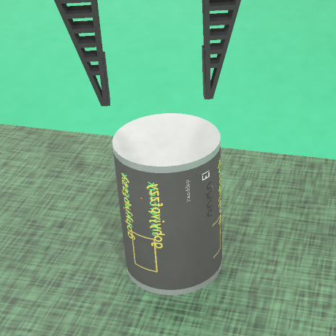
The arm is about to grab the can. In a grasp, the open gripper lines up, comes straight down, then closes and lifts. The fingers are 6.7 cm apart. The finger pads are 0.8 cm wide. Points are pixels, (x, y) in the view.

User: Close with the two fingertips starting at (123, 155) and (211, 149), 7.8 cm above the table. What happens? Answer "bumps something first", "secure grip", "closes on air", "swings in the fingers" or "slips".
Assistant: slips
